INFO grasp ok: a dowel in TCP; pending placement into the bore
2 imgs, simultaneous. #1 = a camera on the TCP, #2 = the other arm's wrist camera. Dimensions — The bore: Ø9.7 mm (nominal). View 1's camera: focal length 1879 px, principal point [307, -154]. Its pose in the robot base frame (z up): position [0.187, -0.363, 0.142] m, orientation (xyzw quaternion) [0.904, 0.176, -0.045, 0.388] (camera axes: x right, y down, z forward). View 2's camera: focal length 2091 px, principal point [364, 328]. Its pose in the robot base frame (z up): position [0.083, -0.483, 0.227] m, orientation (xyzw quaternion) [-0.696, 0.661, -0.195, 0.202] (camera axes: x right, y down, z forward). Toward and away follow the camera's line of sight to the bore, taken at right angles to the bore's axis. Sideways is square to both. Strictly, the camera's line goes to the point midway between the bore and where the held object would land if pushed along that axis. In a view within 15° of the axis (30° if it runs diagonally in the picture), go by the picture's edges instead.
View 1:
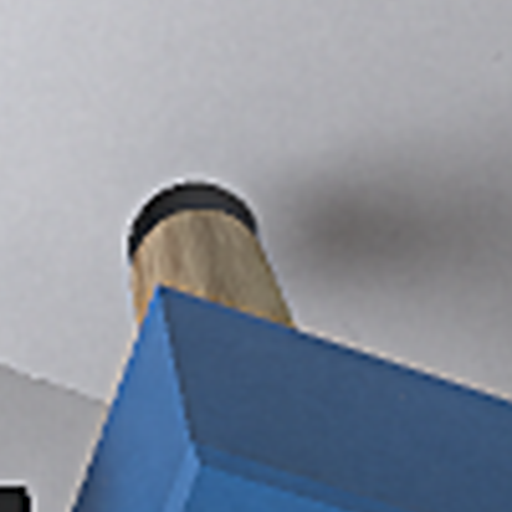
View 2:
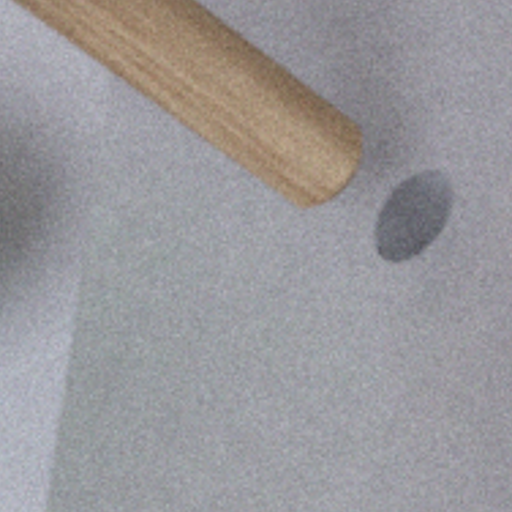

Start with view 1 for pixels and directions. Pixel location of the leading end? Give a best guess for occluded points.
[198, 271]

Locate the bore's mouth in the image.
[195, 247]

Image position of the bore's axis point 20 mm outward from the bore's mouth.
[185, 341]

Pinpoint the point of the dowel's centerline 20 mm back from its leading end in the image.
[226, 370]

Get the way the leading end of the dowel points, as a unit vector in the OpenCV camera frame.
[-0.14, -0.06, 0.99]

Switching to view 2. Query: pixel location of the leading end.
[335, 172]

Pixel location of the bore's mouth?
[413, 215]

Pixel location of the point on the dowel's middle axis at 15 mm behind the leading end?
[213, 80]

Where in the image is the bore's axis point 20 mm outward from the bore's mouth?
[263, 109]

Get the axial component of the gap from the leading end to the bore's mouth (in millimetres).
9

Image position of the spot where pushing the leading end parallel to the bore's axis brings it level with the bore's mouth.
[403, 219]

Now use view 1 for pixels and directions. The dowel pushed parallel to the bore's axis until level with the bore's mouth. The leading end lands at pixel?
[201, 232]

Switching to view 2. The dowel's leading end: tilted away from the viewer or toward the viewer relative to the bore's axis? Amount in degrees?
6 degrees toward

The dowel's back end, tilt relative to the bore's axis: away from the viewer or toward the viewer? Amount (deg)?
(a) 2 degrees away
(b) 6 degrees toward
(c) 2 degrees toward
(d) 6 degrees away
d

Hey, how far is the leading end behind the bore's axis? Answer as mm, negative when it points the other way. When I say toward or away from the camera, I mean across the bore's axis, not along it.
1

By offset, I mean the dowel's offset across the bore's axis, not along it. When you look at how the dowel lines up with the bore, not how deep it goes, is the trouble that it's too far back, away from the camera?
Yes

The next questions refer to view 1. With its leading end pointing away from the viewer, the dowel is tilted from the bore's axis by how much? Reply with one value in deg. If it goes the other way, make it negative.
2

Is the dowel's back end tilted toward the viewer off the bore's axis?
yes
